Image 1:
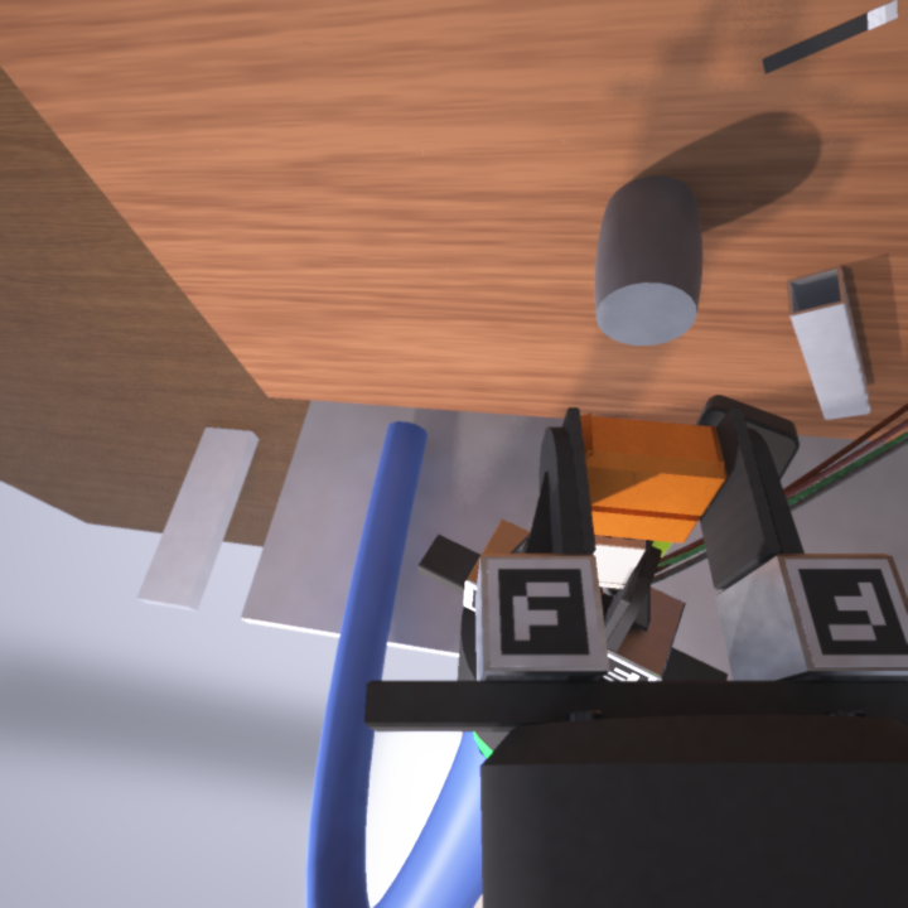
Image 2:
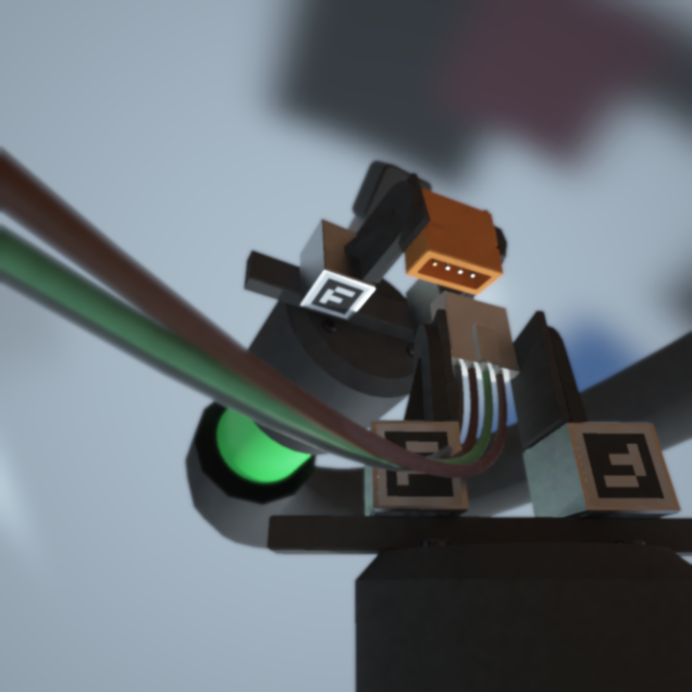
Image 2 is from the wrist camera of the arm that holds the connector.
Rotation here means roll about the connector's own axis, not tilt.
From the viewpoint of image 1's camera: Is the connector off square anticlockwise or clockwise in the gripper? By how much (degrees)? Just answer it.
anticlockwise, 22°
